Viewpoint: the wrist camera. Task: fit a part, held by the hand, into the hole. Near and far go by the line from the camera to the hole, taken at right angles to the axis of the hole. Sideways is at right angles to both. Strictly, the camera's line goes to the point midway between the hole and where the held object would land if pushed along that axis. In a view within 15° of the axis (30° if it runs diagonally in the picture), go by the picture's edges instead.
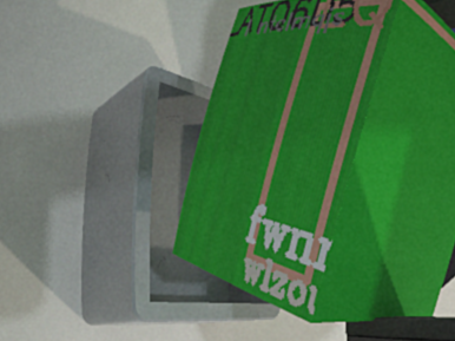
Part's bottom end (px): (269, 147)
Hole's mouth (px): (215, 197)
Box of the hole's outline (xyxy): [150, 81, 270, 303]
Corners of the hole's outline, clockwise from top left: (159, 81), (268, 123), (270, 303), (150, 302)
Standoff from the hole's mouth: 14.9 mm
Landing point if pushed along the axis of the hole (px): (208, 171)

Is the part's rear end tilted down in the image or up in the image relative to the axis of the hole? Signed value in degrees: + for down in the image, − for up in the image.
19

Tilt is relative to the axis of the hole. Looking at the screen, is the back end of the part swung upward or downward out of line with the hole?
downward

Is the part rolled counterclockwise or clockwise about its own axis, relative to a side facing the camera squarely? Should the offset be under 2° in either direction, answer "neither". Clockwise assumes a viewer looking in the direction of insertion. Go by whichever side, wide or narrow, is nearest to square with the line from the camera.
Clockwise

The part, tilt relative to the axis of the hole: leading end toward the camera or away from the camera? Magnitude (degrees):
Away, 13°

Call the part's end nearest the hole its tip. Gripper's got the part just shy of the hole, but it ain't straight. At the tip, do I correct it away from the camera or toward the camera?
Toward

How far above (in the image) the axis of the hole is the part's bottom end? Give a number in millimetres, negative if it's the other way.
4.8

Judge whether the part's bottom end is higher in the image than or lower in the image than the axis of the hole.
Higher
